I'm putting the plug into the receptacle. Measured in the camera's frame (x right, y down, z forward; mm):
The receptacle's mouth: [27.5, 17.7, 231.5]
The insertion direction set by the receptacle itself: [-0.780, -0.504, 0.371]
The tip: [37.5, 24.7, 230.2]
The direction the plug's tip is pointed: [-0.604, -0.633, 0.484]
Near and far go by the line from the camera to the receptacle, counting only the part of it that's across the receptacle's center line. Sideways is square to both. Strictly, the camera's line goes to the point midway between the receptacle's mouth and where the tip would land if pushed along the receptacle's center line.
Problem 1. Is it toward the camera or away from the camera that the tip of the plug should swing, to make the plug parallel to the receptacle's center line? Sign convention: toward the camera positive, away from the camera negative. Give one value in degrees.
8
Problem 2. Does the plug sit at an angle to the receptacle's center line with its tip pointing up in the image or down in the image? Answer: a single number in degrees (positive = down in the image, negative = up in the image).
-12
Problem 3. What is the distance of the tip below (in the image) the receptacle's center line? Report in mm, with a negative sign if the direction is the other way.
0
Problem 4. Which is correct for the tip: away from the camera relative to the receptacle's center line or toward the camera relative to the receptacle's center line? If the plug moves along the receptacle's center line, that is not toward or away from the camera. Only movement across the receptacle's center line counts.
Away
